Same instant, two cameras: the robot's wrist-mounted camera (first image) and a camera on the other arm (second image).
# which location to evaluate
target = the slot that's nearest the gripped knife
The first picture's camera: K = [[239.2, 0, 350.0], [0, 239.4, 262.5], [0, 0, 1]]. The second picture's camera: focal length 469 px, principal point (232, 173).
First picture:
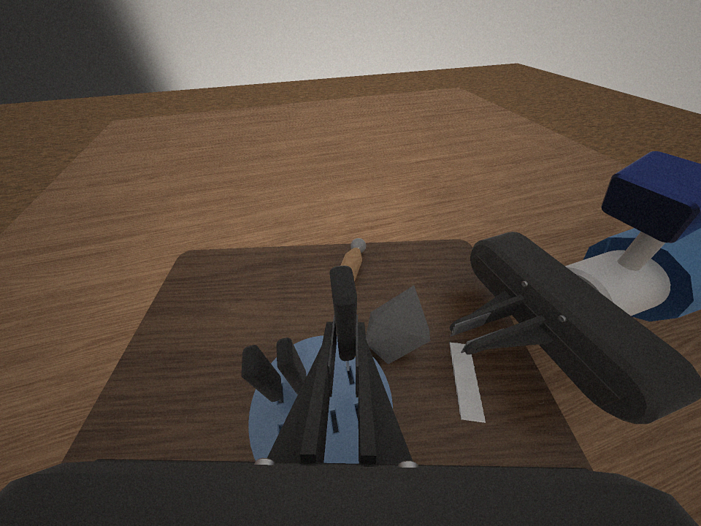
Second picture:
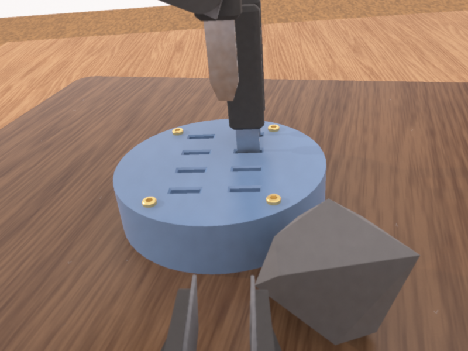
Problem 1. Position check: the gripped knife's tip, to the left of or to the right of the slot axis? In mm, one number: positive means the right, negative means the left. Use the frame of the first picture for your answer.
-2.1
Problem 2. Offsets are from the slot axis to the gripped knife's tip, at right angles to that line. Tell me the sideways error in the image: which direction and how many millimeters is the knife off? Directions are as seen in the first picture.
Left, 2.1 mm
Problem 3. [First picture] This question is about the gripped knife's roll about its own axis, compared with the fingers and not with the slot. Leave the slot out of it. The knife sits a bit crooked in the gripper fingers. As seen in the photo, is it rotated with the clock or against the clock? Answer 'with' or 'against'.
against
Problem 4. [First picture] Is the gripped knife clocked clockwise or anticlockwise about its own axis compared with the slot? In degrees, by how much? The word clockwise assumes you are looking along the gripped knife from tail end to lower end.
clockwise, 5°
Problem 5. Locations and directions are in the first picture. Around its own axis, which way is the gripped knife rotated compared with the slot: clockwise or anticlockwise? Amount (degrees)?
clockwise, 5°
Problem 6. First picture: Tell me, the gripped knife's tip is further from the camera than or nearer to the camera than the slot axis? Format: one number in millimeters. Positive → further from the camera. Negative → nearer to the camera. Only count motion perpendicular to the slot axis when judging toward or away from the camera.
-5.9
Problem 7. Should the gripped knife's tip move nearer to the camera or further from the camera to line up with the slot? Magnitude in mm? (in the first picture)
further, 5.9 mm
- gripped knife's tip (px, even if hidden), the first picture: (347, 365)
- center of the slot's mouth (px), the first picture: (350, 374)
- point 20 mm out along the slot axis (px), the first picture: (350, 366)
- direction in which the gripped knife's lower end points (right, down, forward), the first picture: [0.01, 0.65, 0.76]
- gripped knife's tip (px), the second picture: (225, 100)
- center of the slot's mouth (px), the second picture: (244, 188)
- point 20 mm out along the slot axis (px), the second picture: (241, 149)
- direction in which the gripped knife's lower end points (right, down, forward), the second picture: [0.07, 0.86, 0.51]
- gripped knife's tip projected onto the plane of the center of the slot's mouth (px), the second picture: (233, 185)
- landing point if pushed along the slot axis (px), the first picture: (347, 382)
